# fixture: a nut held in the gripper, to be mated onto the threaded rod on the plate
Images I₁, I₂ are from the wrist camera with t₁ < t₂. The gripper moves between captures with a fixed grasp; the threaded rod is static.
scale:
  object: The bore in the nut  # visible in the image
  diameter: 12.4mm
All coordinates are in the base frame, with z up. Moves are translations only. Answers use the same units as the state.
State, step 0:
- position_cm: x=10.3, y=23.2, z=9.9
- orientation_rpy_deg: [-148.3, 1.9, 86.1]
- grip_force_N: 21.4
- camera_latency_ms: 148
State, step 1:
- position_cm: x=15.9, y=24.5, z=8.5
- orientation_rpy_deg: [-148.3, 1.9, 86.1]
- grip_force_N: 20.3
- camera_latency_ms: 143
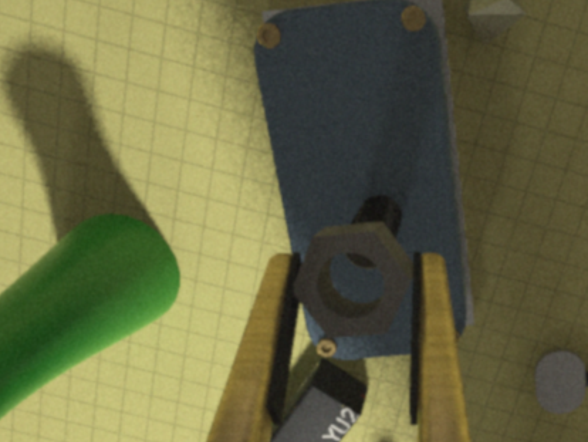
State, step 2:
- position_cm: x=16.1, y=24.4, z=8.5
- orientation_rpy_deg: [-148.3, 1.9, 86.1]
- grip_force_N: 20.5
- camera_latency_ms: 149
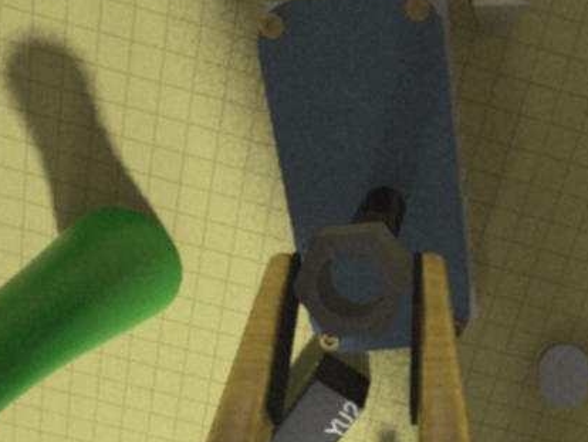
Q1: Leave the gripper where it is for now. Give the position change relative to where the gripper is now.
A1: x=0.0, y=0.0, z=0.0
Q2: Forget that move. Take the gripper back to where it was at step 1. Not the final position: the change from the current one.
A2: x=-0.2, y=0.1, z=0.0
